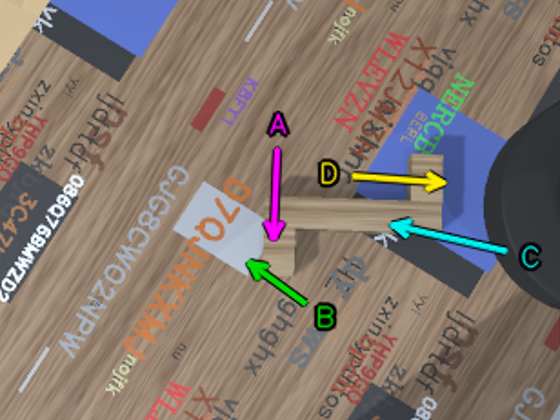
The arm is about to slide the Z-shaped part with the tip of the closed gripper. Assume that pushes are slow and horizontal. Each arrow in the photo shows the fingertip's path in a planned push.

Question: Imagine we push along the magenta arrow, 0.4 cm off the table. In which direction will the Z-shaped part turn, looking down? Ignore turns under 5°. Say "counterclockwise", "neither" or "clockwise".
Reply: counterclockwise
